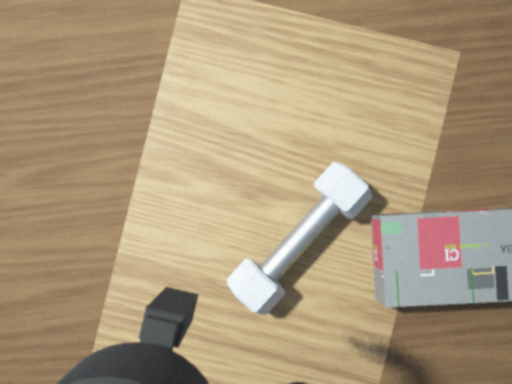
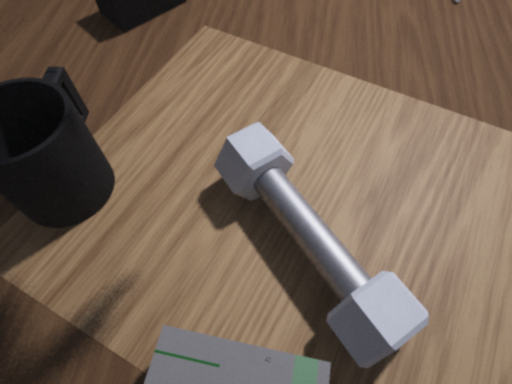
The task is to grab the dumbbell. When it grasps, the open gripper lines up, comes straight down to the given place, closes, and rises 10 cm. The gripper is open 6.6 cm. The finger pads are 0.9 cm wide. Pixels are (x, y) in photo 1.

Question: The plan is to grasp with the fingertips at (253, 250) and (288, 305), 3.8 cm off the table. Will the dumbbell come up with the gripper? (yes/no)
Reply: no
